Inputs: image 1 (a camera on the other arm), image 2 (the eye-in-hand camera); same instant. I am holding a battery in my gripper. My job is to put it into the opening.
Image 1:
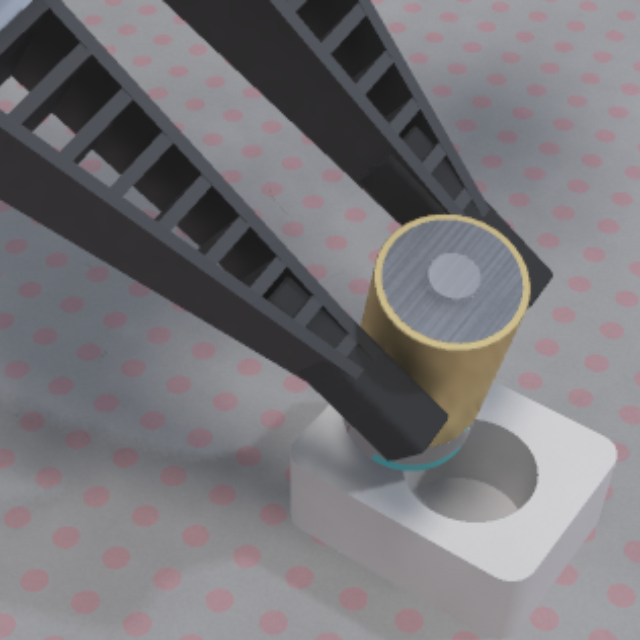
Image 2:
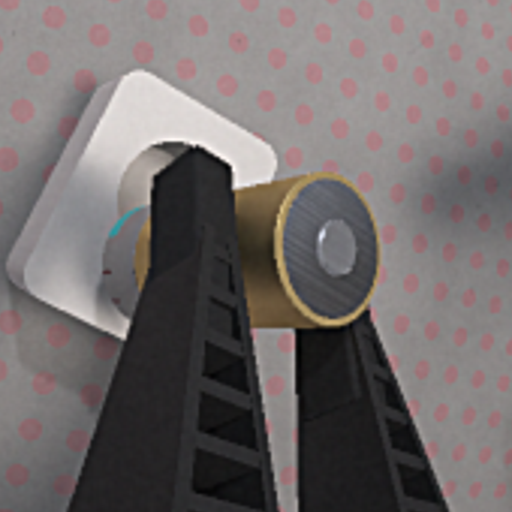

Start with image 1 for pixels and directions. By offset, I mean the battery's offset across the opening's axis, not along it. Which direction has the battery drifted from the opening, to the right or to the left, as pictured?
It has drifted to the left.
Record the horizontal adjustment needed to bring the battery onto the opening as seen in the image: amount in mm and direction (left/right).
14.0 mm right
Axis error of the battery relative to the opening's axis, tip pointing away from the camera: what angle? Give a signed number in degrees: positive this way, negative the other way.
+15
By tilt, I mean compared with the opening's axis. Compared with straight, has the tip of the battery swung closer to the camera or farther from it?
farther
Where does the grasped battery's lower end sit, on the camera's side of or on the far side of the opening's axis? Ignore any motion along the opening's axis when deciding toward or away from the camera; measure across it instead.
Far side
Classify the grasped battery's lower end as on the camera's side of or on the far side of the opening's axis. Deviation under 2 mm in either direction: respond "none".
Far side
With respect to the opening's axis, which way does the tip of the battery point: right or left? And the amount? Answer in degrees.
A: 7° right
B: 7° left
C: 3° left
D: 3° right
B
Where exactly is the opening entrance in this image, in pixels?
[470, 468]
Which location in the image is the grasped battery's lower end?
[406, 411]
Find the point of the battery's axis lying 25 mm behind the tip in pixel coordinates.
[427, 352]
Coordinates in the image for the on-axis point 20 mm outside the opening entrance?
[481, 400]
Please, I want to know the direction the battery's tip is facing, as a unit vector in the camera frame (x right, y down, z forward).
[-0.07, 0.38, 0.92]
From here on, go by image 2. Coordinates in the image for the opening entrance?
[174, 201]
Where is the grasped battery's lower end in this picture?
[153, 266]
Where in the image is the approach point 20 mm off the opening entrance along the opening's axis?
[212, 201]
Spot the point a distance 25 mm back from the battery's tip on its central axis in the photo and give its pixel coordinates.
[232, 259]
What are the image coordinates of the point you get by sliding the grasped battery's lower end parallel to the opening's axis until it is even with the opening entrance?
[143, 264]
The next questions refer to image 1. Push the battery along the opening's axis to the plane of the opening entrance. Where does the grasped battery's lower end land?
[404, 432]
